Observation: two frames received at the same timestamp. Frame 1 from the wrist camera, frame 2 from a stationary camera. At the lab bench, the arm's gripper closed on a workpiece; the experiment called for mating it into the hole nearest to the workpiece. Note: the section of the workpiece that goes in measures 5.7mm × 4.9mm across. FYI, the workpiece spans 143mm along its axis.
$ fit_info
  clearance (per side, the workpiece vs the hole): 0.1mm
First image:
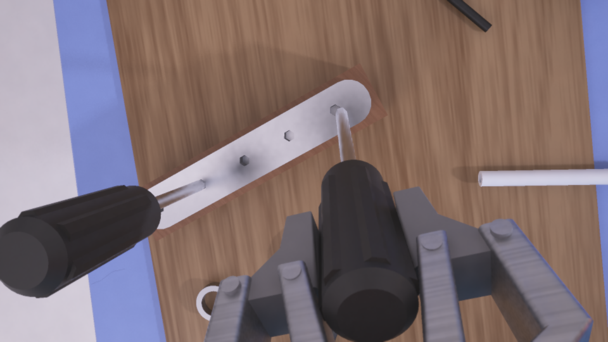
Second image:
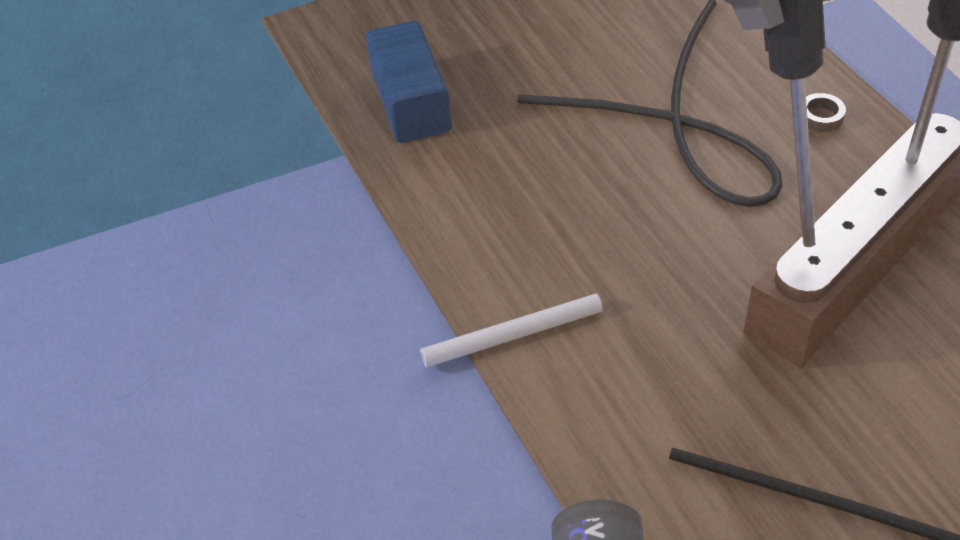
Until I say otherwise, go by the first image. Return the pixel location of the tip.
[341, 112]
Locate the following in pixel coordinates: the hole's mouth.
[335, 110]
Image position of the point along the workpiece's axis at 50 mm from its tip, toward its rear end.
[346, 150]
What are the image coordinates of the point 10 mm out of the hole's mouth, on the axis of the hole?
[334, 109]
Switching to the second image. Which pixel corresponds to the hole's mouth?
[814, 260]
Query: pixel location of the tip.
[809, 244]
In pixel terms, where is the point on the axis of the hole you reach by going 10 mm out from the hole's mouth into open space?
[817, 244]
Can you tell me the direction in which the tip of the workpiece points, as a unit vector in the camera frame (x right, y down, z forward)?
[0.21, 0.83, 0.52]
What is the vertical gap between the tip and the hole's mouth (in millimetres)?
9.6 mm
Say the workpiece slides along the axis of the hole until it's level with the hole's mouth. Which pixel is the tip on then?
[805, 259]
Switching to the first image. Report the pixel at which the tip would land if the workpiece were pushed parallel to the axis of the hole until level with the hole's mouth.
[341, 113]
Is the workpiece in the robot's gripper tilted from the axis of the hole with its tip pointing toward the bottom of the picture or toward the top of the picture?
Up
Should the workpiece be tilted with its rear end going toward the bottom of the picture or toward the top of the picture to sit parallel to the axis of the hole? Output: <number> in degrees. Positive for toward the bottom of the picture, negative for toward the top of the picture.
-18.1
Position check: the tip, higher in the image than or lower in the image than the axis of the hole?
Lower
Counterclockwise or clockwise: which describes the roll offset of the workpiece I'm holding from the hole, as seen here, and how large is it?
Clockwise, 14.5°.
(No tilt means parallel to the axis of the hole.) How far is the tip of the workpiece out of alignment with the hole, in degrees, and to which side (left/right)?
3.5 degrees, left
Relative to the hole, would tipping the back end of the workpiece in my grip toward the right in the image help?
No
